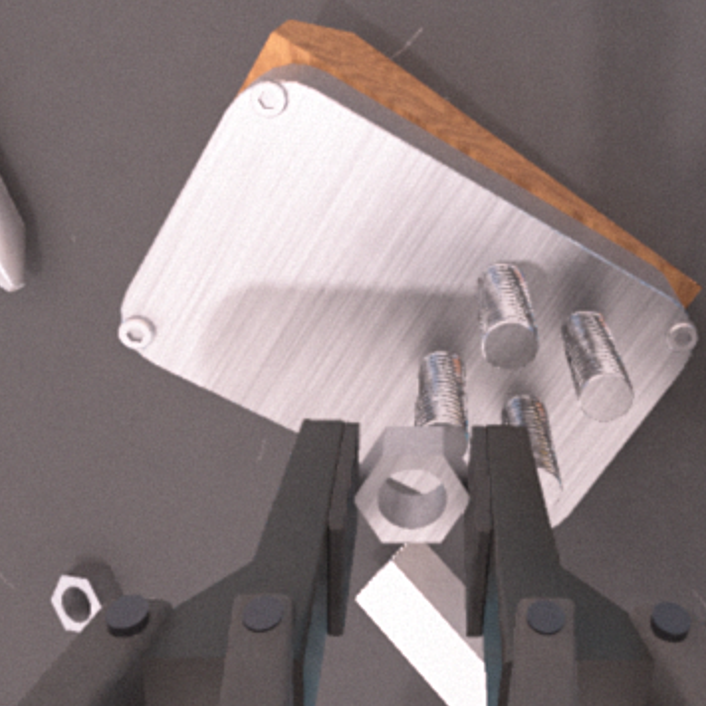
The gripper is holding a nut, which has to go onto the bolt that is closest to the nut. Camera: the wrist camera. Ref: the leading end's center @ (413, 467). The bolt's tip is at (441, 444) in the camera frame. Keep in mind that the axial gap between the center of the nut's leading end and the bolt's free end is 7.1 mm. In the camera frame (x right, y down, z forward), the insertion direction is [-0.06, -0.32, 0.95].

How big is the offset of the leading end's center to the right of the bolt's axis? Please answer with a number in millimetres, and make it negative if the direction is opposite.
-4.5
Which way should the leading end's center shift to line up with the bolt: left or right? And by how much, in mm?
4.5 mm right
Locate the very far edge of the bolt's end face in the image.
(440, 467)
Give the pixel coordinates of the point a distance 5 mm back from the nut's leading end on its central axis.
(413, 485)
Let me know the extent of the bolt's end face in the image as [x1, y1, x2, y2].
[414, 420, 468, 466]
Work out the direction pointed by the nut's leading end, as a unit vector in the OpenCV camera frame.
[-0.06, -0.29, 0.96]
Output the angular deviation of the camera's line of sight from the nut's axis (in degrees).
35
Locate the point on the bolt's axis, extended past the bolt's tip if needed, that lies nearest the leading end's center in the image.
(441, 469)
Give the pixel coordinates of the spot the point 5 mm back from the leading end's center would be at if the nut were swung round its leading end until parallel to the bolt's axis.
(412, 486)
